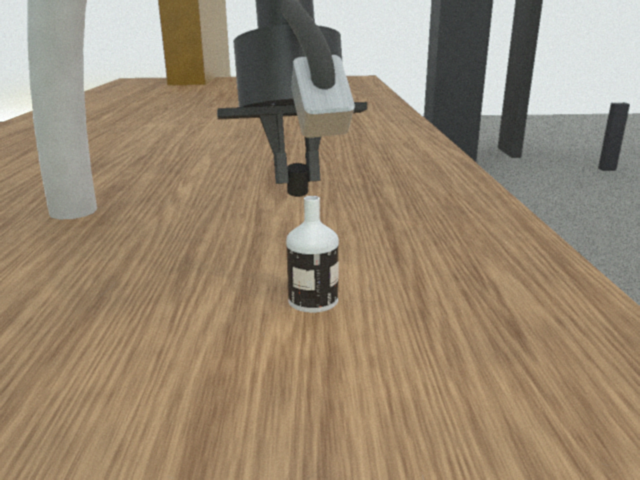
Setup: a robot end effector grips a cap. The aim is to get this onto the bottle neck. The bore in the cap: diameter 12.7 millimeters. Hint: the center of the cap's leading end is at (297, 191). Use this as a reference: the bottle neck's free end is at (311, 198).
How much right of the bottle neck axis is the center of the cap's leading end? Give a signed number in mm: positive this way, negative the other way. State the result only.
-10.8

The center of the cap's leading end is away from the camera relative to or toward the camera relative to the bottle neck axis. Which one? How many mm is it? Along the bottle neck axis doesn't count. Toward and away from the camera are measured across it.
Unclear from this view: probably between 7.0 mm toward and 3.0 mm away. A closer look or another angle would help.

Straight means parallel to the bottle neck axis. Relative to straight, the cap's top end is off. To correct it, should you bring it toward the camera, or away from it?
away

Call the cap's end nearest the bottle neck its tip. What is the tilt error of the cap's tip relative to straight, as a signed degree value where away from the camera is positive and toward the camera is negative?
+12.5°
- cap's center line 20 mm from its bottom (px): (297, 168)
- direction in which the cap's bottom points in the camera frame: [-0.04, 0.82, 0.58]
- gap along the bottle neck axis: 5.7 mm
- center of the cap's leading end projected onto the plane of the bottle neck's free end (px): (297, 198)
